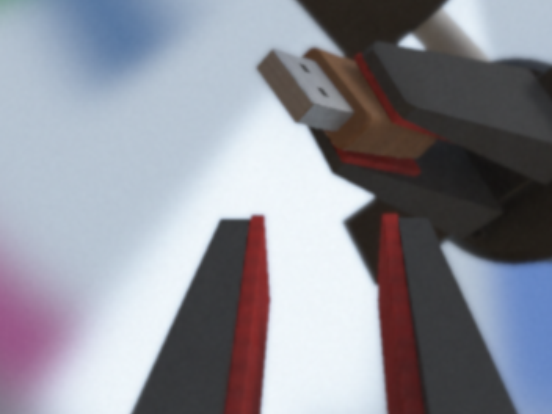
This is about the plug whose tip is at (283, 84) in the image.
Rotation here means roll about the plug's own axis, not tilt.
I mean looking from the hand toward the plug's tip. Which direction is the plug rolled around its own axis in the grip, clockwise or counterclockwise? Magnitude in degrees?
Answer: 7° clockwise
